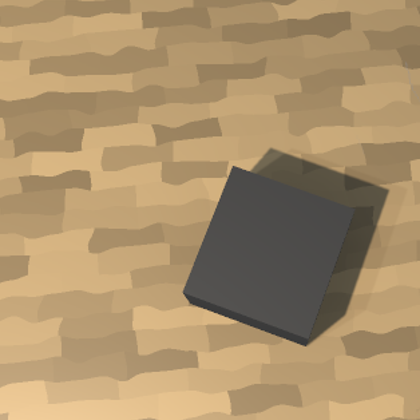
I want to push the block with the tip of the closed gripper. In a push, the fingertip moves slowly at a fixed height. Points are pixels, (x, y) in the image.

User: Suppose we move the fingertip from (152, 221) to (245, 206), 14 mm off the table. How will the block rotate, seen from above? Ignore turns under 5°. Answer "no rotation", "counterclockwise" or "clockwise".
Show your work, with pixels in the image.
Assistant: In the image, it goes mostly right.
The center of mass is at (270, 257).
The push's line passes above the center of mass.
Pushing right, above the center of mass, turns it clockwise.
Answer: clockwise
